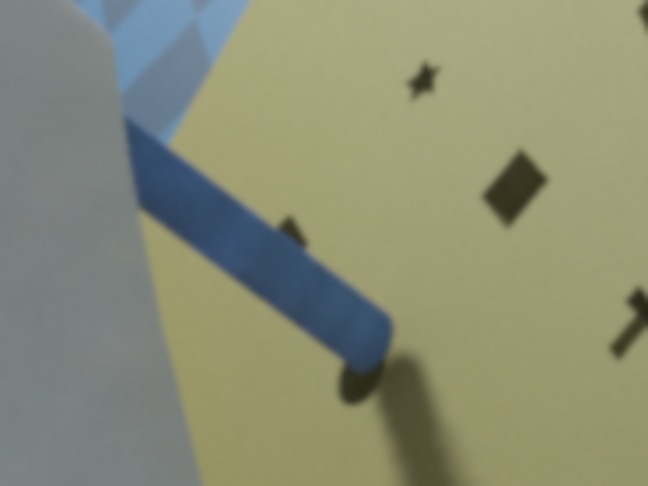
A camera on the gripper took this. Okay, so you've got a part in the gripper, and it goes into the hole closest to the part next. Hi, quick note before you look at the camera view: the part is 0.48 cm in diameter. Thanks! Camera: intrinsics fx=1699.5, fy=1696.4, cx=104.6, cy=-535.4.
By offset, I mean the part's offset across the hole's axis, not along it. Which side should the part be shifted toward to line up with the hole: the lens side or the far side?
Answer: the far side
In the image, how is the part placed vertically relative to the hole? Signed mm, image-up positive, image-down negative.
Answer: +2.4 mm
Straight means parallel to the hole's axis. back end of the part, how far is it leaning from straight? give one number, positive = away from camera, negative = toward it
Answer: +3°
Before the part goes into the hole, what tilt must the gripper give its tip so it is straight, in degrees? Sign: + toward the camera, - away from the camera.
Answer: -3°
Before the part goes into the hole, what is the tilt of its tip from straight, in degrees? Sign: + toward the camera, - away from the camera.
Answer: +3°
